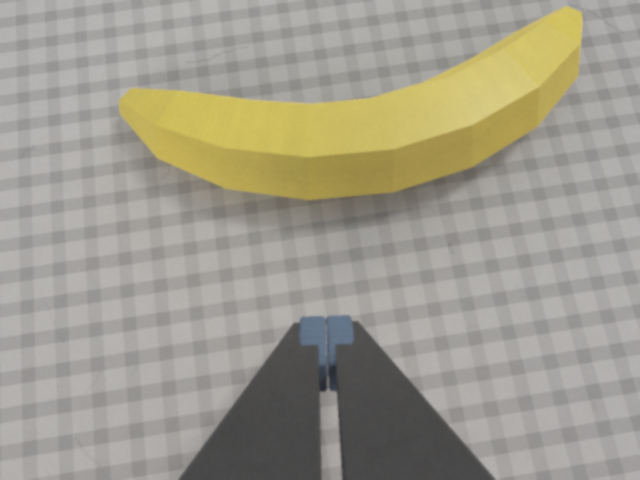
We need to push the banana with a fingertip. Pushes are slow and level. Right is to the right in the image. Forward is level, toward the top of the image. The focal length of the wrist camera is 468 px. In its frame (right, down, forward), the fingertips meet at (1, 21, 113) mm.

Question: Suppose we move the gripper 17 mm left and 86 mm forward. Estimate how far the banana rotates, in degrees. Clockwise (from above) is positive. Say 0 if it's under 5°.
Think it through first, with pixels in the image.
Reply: The push goes from (325, 328) to (265, 18).
In the image, it goes mostly up.
The center of mass is at (373, 120).
The push's line passes left of the center of mass.
Pushing up, left of the center of mass, turns it clockwise.
Answer: 45
